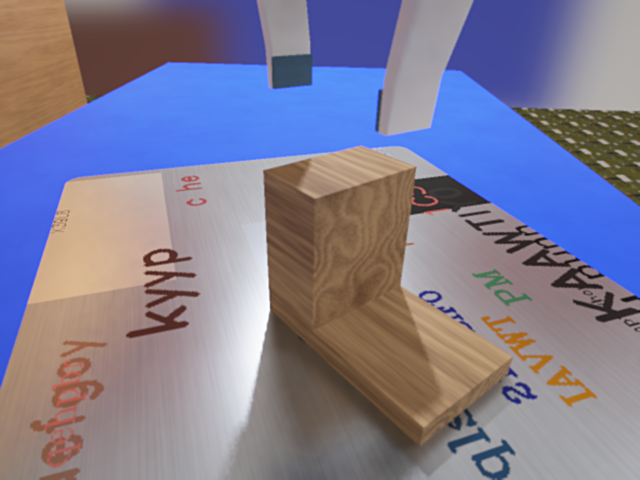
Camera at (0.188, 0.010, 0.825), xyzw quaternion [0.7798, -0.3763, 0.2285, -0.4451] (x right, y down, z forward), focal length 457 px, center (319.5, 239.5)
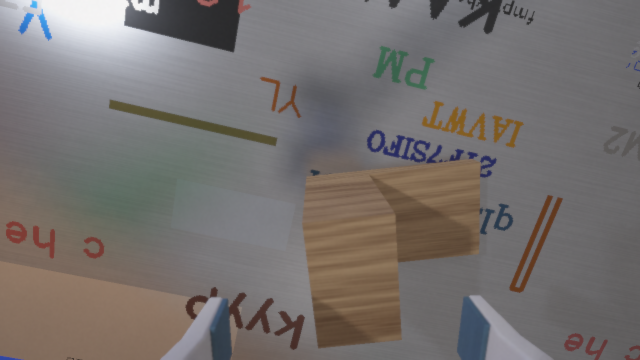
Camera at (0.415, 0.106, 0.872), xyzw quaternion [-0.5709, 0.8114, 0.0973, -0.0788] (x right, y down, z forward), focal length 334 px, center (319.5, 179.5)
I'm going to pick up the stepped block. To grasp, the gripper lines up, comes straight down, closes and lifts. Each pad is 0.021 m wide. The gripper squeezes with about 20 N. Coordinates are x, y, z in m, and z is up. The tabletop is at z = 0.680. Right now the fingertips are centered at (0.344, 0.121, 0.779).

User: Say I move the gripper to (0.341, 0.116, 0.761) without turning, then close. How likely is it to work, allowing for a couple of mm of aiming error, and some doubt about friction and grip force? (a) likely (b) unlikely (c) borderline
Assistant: b

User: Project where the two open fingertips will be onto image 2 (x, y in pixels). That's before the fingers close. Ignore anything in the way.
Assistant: (256, 296) and (453, 295)

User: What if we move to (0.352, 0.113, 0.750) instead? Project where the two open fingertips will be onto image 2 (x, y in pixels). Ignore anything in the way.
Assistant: (258, 255) and (442, 254)

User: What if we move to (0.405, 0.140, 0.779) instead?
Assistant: (79, 172) and (342, 172)

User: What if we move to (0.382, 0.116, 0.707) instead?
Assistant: (243, 165) and (390, 165)

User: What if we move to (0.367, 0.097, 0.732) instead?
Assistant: (285, 195) and (452, 195)

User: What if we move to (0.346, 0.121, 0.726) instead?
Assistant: (255, 246) and (411, 246)
